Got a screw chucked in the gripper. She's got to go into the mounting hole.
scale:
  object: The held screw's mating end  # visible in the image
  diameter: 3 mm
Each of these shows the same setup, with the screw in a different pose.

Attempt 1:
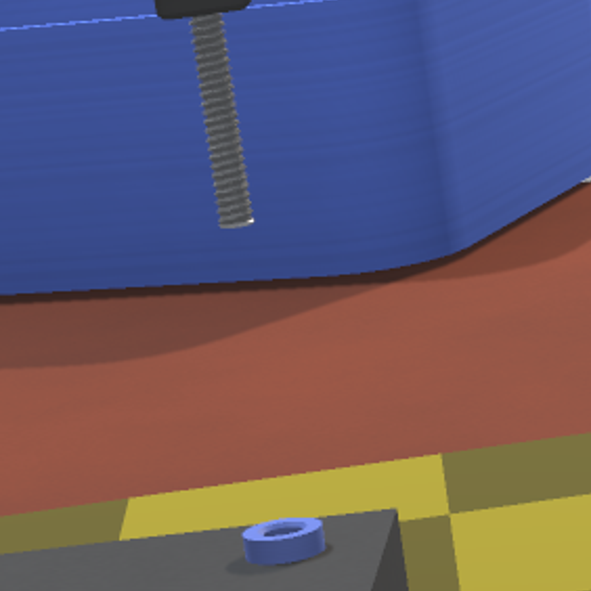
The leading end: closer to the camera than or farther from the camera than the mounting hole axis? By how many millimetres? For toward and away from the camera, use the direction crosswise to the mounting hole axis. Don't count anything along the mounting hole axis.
0 mm
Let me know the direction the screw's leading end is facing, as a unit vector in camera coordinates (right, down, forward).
[0.12, 0.98, 0.18]

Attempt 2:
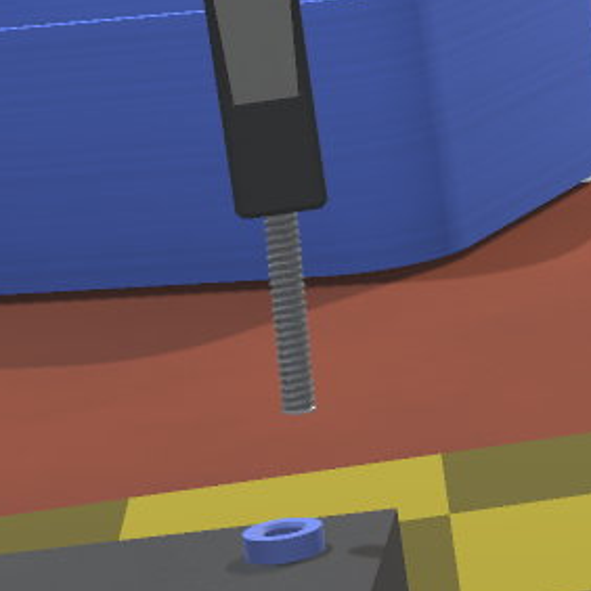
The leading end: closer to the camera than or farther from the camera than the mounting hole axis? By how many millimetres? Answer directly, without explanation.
2 mm farther
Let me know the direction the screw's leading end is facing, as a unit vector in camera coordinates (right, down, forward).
[0.08, 0.98, 0.18]

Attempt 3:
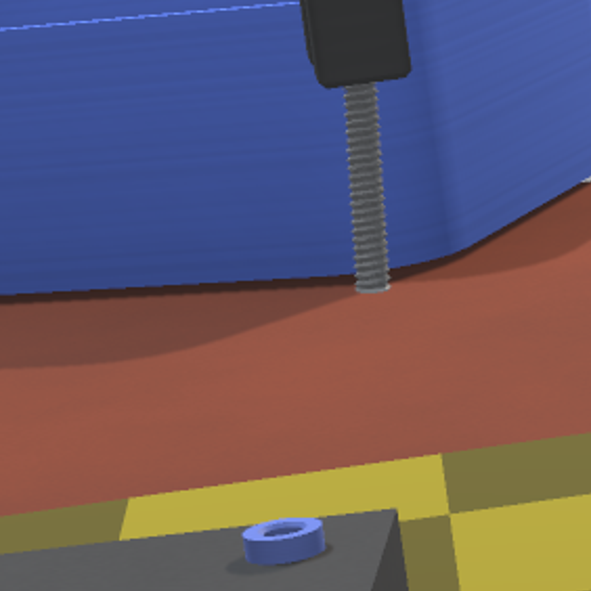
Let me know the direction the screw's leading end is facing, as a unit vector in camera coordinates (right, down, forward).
[0.05, 0.98, 0.17]

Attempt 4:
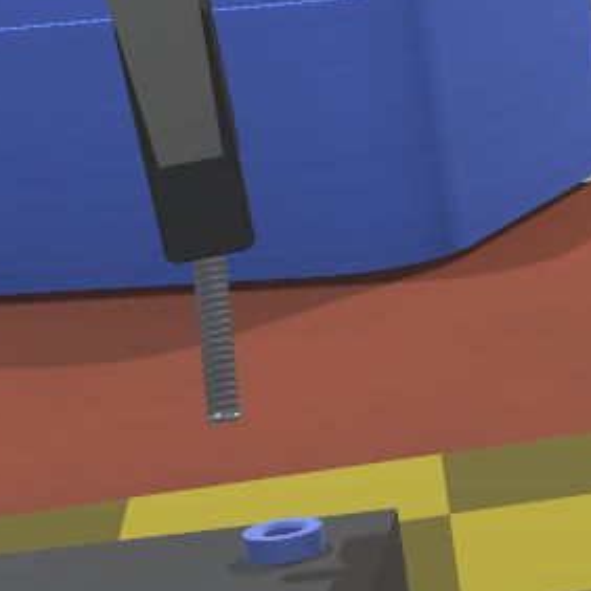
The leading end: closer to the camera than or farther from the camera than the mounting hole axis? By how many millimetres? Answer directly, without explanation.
3 mm closer
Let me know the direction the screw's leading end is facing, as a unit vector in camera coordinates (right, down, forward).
[0.11, 0.98, -0.19]

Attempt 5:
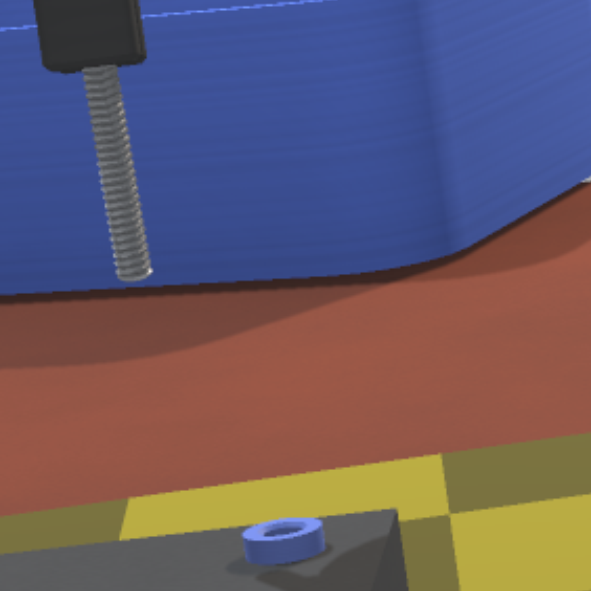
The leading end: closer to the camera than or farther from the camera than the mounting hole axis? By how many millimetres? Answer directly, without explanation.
5 mm farther
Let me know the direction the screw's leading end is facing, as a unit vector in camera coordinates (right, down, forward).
[0.10, 0.92, 0.39]

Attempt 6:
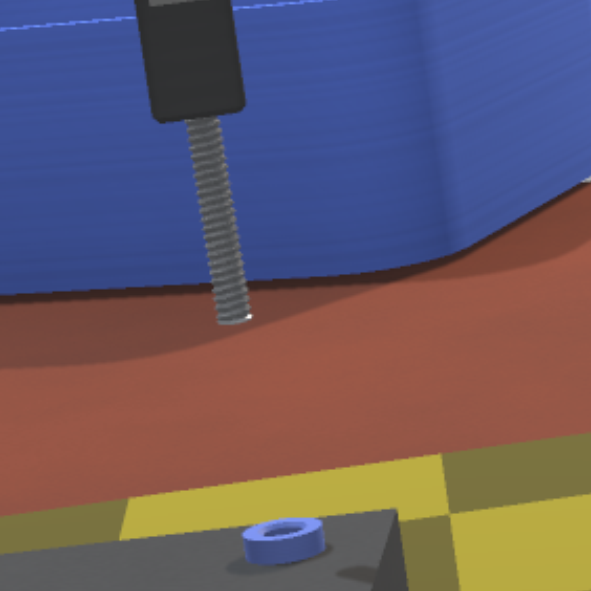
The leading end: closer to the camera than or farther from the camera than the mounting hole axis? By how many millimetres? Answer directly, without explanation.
0 mm
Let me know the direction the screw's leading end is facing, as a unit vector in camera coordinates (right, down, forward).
[0.14, 0.97, 0.19]

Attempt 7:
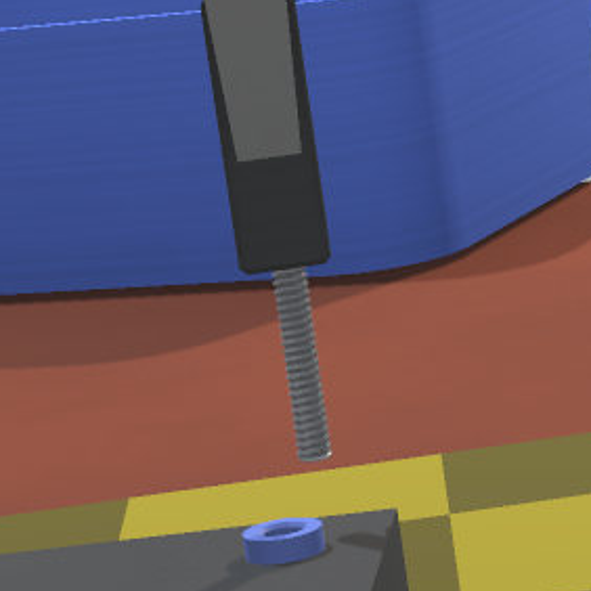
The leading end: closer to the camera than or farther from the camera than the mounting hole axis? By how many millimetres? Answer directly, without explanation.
4 mm farther
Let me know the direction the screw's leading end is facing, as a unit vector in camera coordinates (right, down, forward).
[0.12, 0.97, 0.23]

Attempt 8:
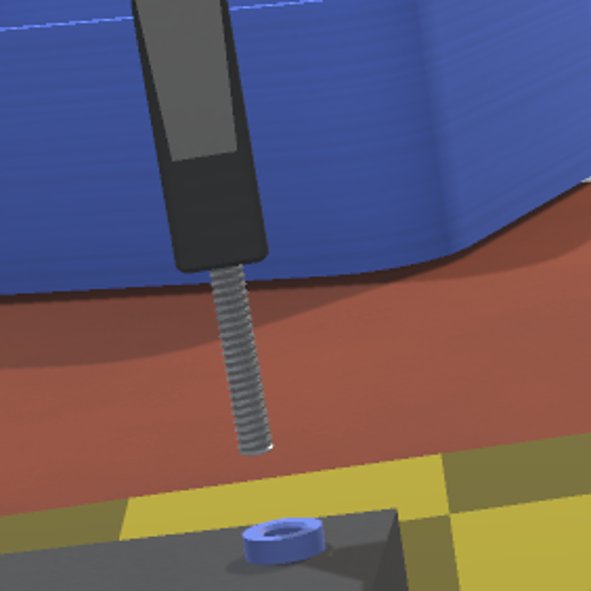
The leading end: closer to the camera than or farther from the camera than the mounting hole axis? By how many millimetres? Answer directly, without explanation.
1 mm farther
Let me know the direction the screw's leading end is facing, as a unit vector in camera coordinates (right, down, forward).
[0.13, 0.96, 0.24]
